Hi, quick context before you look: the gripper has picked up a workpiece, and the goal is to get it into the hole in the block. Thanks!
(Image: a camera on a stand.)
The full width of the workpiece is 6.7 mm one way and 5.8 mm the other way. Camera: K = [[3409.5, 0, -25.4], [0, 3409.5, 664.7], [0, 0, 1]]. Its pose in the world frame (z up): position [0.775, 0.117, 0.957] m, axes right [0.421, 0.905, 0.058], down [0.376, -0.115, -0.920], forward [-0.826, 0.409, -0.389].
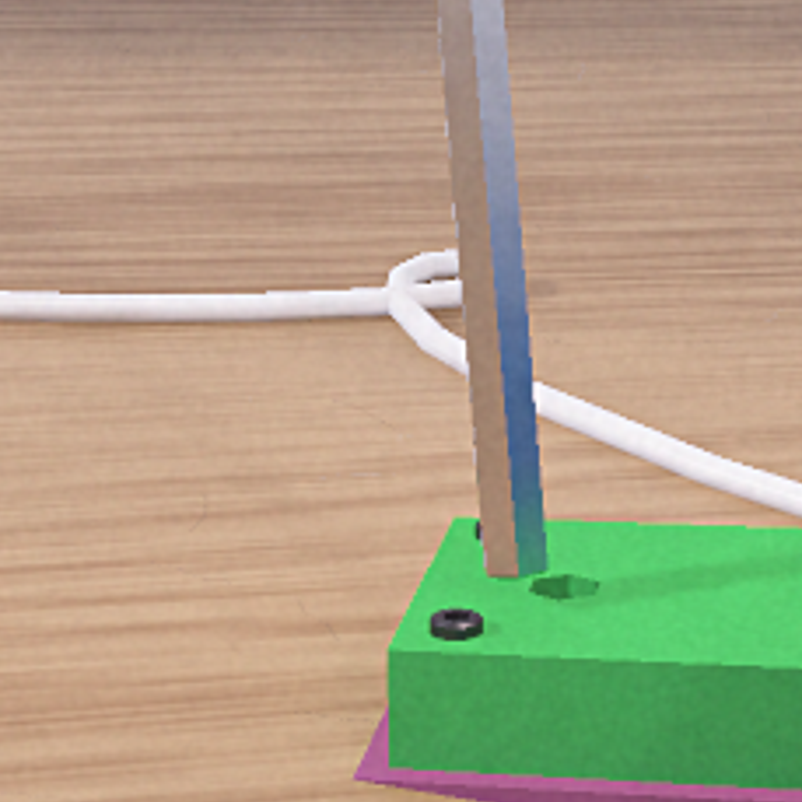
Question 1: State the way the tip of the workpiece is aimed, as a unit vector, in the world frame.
[0.19, 0.11, -0.98]
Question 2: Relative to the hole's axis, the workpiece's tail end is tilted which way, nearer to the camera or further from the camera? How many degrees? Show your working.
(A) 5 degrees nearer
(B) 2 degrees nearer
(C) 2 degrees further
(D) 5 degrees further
If it were straight, the workpiece would be seen about 70° from end-on
It's seen about 75° from end-on
Its tail end leans 75 - 70 = 5° further from the camera, so its tip points nearer to the camera
=> D
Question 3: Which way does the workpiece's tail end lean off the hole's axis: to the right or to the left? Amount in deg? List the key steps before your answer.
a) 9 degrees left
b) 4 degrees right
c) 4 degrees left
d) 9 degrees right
Tip at [516, 571]
50 mm back along its center line: [472, 36]
If it were straight, that would be at [512, 40]
The difference has a component of 40.6 px to the left
At about 11.34 px/mm, that's 40.6 / 11.34 = 3.6 mm
Its tail end leans asin(3.6 / 50) = 4° that way, so its tip points to the right
=> c
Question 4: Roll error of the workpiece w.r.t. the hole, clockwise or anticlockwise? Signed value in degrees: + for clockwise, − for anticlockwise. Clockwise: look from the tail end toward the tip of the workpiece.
-12
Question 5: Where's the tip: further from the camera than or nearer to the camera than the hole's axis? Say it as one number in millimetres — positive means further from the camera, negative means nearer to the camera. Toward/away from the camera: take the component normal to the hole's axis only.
-5.0
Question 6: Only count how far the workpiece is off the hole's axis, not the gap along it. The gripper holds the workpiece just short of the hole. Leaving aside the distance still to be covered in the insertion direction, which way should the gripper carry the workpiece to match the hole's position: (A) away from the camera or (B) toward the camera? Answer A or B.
A
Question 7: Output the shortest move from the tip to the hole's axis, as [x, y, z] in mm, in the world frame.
[-1.7, 6.5, 0.5]
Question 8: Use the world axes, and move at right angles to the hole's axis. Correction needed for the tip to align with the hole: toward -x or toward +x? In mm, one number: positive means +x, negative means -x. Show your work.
Move to the right ≈ 4.5 mm, along [0.55, 0.83, 0.13]
Move further from the camera ≈ 5.0 mm, along [-0.83, 0.55, -0.02]
x: 4.5 × 0.55 + 5.0 × -0.83 = -1.7 mm
=> -1.7
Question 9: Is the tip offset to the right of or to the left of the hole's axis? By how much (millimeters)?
left, 4.5 mm
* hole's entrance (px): [564, 587]
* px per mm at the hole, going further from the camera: 3.6
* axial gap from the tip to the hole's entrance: 3.4 mm
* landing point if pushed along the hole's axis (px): [516, 605]
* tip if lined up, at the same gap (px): [564, 553]
